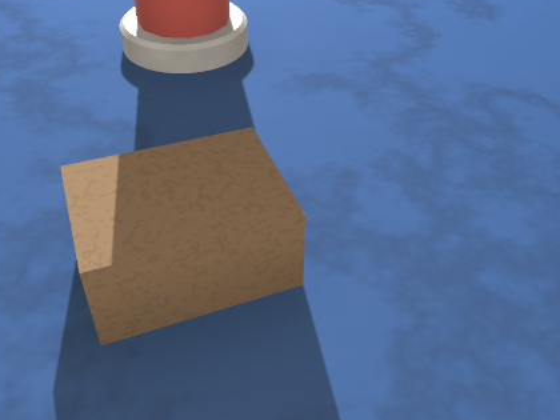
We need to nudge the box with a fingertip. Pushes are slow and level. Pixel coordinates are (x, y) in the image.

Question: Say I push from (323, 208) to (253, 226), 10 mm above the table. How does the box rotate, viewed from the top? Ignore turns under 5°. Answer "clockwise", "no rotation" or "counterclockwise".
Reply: no rotation
